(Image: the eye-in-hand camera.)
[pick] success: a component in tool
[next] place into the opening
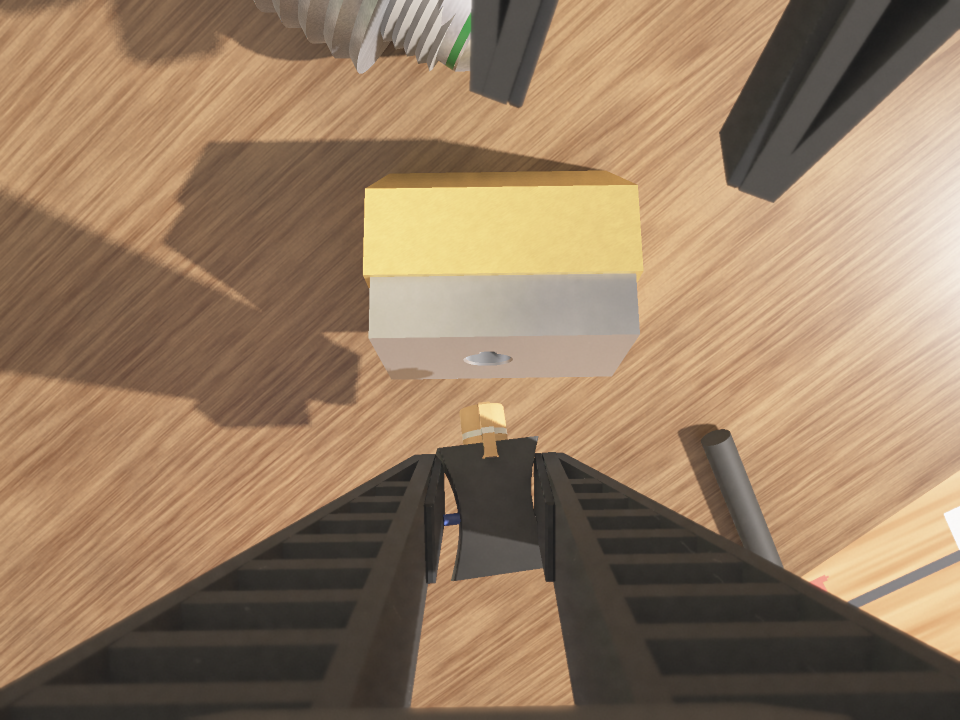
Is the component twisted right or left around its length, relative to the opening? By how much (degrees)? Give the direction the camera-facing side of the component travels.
Right, 6 degrees

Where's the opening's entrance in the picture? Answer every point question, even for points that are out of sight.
[488, 359]

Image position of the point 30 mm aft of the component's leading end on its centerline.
[502, 562]

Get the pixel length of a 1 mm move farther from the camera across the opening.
1.2

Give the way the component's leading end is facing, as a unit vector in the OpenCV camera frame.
[-0.14, -0.96, 0.24]

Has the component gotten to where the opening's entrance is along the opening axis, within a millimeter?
No

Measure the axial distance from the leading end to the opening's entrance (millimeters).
9.7 mm

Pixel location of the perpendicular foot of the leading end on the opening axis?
[489, 407]

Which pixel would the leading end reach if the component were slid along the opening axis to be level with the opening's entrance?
[480, 360]
